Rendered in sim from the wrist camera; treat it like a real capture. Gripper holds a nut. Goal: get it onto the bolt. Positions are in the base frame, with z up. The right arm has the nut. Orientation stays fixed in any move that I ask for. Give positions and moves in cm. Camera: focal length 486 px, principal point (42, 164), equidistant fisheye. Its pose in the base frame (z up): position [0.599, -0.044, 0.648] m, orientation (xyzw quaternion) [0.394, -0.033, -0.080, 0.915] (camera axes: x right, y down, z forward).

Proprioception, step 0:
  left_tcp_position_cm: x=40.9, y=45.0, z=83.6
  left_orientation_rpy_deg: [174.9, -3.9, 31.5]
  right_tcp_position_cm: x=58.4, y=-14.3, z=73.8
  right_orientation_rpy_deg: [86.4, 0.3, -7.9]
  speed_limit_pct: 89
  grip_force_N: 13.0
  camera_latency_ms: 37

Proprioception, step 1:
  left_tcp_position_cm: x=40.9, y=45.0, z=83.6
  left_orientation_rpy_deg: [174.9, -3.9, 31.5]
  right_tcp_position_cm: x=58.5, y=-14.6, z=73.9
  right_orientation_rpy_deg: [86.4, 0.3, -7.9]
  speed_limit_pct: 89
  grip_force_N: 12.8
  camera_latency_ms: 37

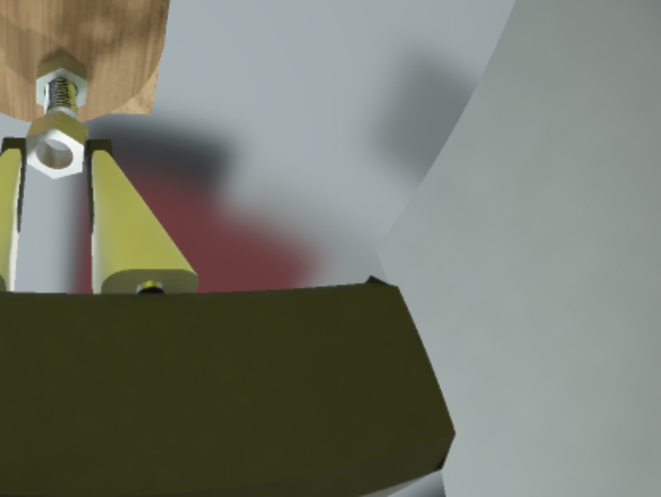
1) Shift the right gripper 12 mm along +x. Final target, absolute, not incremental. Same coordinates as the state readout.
x=59.7, y=-14.6, z=73.9
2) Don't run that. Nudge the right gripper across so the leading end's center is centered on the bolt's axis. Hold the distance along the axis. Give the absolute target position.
x=58.5, y=-14.6, z=73.9
